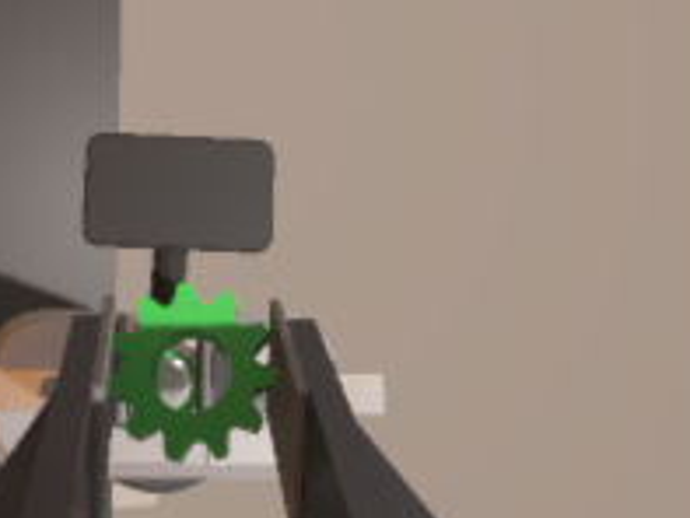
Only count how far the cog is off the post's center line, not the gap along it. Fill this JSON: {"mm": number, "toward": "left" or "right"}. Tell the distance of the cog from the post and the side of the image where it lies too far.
{"mm": 5, "toward": "right"}
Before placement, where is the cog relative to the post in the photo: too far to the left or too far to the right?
It's too far to the right.
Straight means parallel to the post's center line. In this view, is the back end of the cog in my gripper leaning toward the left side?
Yes
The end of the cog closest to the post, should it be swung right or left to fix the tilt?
It should be swung left.
